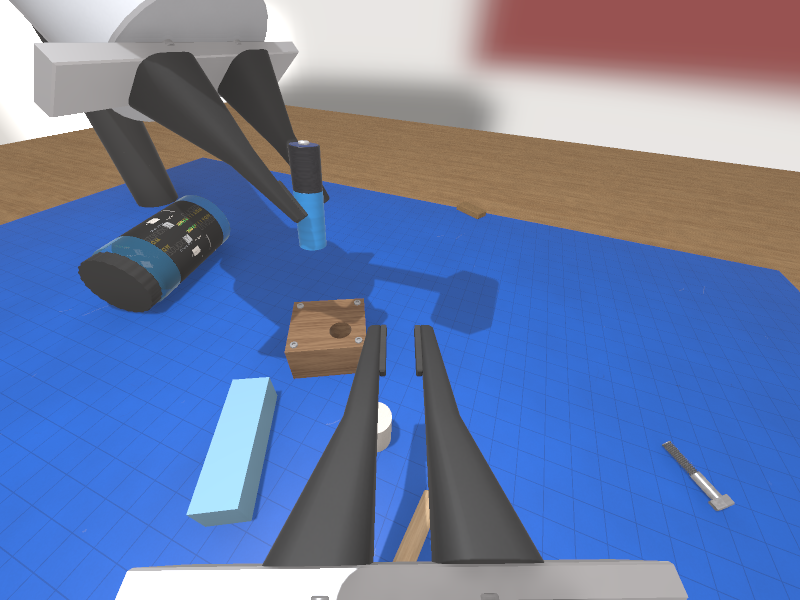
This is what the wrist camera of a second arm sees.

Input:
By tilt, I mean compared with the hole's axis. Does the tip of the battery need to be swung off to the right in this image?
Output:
Yes.

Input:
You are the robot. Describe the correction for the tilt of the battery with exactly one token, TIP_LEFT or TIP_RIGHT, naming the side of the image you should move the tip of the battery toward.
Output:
TIP_RIGHT

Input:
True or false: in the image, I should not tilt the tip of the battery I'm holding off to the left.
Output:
True

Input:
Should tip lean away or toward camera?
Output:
away

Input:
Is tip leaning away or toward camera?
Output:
toward

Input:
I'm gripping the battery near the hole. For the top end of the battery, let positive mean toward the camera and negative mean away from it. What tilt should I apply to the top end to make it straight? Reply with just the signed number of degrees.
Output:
7

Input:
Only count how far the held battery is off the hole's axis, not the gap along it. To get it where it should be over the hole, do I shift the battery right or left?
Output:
right

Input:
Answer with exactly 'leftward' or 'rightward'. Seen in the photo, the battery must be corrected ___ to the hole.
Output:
rightward

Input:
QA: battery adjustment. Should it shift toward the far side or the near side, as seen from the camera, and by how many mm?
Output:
Far side, 2.6 mm

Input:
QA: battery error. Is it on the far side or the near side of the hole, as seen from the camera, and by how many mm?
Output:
Near side, 2.6 mm
